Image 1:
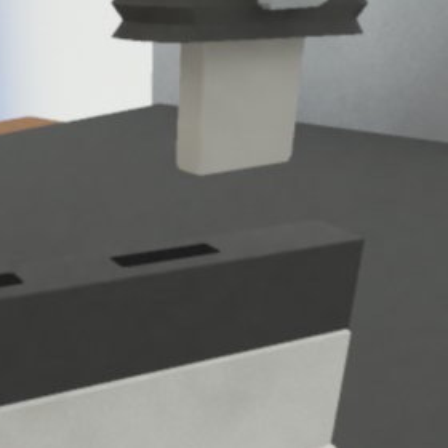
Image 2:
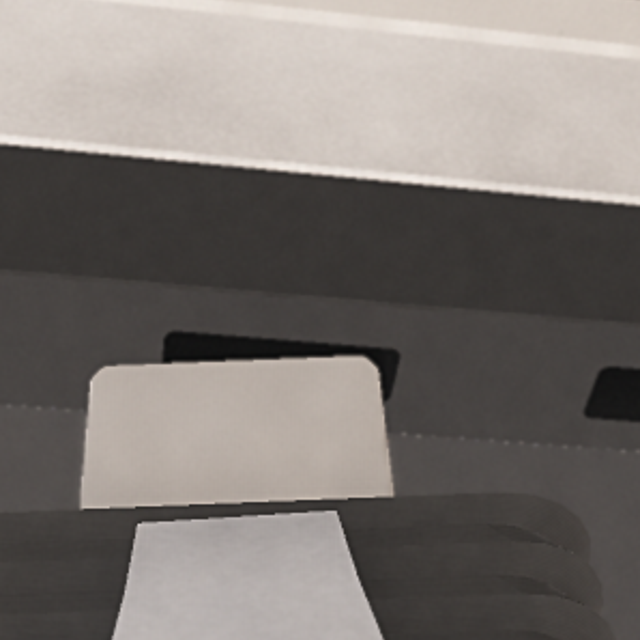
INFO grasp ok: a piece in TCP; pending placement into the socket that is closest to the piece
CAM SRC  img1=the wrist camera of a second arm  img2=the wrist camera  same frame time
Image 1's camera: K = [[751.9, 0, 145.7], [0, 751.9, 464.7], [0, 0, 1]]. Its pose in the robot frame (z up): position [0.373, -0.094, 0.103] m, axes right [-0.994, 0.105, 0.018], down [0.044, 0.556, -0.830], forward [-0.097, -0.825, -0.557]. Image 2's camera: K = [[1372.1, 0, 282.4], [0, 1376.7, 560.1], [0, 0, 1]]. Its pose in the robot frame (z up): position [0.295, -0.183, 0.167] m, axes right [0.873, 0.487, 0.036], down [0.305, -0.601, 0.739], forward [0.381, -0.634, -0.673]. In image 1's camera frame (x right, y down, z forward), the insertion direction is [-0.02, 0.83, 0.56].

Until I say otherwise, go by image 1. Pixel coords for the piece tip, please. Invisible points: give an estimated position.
(234, 164)

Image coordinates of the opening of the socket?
(166, 254)

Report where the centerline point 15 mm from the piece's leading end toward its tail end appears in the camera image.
(241, 85)

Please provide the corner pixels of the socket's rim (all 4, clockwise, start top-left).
(107, 257), (205, 242), (223, 252), (122, 268)

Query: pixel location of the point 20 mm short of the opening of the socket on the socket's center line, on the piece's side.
(169, 166)

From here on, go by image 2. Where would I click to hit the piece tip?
(235, 391)

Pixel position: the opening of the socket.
(280, 367)

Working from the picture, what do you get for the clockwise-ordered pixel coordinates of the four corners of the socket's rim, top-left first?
(164, 329), (402, 349), (389, 403), (159, 385)

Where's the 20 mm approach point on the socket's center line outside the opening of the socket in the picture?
(286, 491)

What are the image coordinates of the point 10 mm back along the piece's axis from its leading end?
(237, 465)

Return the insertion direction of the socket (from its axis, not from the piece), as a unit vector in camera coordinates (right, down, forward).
[-0.04, -0.74, 0.67]

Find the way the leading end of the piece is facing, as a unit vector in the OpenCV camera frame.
[-0.04, -0.74, 0.67]

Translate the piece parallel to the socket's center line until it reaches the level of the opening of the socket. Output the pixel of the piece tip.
(233, 247)

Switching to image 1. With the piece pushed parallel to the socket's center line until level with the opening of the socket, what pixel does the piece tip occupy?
(226, 270)

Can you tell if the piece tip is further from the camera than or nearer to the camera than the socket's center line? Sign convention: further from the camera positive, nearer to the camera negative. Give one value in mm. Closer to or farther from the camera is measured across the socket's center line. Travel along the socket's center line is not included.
-9.5

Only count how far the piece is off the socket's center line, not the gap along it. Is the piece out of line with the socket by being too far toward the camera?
Yes

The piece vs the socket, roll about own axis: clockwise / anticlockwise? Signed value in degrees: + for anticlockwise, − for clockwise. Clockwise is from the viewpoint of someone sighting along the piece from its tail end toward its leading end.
9

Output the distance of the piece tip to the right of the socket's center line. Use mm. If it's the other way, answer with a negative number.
14.2

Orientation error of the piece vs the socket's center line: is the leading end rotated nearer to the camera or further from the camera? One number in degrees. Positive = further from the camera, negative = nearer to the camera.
0
